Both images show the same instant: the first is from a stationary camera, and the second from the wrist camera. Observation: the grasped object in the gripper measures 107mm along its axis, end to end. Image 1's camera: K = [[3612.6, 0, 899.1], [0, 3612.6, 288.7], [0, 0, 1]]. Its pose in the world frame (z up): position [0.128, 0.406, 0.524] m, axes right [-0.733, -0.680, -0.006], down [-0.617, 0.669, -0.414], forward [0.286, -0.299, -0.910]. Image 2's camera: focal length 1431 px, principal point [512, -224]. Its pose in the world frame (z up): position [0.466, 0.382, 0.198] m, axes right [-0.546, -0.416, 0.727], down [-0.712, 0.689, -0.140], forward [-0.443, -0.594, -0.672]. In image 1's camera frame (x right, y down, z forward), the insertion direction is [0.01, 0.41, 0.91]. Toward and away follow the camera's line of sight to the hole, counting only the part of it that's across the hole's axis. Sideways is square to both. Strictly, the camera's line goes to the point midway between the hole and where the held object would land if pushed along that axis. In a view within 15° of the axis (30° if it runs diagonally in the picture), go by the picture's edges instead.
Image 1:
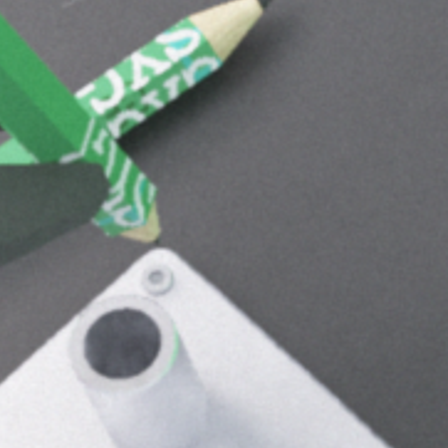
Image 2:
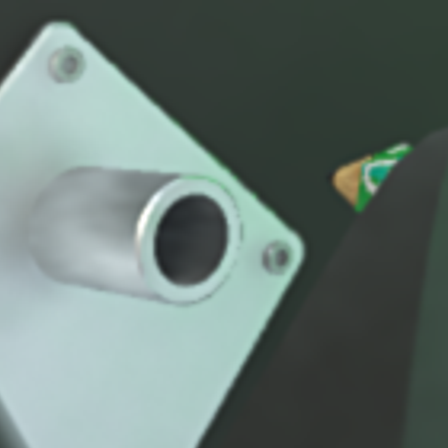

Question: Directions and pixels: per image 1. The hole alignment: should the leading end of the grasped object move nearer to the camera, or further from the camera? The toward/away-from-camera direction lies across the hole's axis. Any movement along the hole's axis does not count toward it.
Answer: Nearer
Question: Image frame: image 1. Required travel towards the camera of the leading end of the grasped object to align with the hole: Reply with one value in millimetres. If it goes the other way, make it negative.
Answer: 3.1
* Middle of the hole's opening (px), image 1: [122, 343]
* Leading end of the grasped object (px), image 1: [157, 241]
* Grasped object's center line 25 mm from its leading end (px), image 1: [93, 171]
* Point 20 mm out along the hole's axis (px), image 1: [94, 287]
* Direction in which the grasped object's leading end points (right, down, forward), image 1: [0.17, 0.37, 0.91]
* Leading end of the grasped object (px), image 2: [330, 176]
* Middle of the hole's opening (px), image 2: [192, 239]
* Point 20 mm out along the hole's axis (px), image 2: [286, 252]
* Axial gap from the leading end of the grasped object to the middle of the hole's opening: 19.2 mm
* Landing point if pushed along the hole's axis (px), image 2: [240, 169]
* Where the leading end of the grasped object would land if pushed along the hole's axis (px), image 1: [182, 295]
